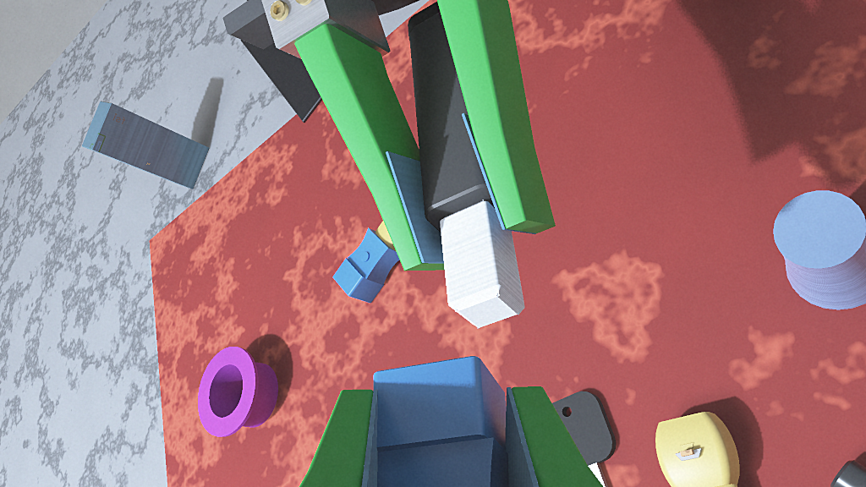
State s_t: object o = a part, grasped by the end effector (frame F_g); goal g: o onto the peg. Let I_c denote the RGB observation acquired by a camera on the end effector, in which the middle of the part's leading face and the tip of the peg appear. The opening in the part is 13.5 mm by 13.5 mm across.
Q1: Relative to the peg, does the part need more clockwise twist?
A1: No.
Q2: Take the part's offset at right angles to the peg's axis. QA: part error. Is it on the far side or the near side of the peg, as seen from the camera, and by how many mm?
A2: Near side, 28.8 mm
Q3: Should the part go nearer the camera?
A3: No
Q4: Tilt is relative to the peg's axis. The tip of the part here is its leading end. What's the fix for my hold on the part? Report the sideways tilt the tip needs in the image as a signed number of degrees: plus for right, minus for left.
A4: -3°
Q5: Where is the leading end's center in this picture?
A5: (441, 382)
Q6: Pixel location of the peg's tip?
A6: (487, 312)
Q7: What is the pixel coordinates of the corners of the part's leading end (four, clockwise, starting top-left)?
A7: (370, 371), (478, 353), (506, 393), (410, 407)
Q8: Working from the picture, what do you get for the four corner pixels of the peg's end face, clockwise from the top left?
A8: (454, 311), (498, 294), (520, 314), (478, 329)
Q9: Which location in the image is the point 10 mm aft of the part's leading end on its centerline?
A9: (443, 443)
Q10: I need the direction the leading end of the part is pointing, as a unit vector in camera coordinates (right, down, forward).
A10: [-0.02, -0.84, 0.55]
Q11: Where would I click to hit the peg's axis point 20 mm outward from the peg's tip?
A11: (499, 397)
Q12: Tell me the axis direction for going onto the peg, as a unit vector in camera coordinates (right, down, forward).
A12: [-0.07, -0.81, 0.58]
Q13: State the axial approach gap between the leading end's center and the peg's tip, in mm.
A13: 28.0 mm
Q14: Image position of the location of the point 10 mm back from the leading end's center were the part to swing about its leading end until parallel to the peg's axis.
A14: (446, 442)
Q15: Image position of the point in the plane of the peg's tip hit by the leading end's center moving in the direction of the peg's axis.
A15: (429, 244)
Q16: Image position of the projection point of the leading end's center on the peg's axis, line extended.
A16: (505, 435)
